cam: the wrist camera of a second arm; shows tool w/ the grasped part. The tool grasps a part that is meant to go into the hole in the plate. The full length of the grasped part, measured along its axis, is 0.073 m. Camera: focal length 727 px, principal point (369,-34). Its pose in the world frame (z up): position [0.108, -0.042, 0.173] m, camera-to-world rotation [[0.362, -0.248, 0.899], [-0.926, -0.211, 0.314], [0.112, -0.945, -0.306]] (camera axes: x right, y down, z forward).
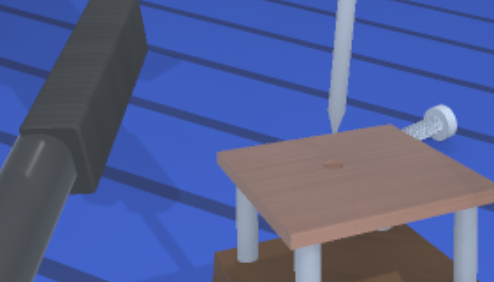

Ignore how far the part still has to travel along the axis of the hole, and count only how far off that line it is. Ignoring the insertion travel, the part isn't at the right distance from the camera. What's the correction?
Bring it closer to the camera.
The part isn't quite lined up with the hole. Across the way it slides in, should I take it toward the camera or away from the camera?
toward
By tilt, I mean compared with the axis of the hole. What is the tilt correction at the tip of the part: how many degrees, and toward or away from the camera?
8° toward the camera
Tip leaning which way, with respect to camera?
Away from the camera.
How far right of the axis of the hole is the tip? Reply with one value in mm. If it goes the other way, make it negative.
0.3
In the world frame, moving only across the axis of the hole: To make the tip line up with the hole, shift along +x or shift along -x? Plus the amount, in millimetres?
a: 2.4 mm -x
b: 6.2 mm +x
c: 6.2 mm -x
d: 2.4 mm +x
c
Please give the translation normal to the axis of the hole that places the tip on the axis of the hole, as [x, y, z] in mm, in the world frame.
[-6.2, -2.3, 1.5]
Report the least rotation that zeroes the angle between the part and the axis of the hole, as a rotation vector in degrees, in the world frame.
[-8, 5, 0]
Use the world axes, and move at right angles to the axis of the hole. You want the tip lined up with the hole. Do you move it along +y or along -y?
-y
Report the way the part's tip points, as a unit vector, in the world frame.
[-0.08, -0.05, -1.00]
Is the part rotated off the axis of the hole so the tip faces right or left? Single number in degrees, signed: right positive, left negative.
-5
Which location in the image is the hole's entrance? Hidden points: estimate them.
(333,165)
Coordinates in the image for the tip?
(334,134)
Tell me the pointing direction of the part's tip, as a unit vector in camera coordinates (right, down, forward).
[-0.10, 0.97, 0.21]
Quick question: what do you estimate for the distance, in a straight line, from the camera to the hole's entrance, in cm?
17.2 cm
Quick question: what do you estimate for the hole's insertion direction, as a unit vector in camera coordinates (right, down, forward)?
[0.00, 1.00, 0.09]
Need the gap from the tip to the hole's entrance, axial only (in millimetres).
4.9 mm
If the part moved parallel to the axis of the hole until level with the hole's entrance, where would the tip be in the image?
(334,154)
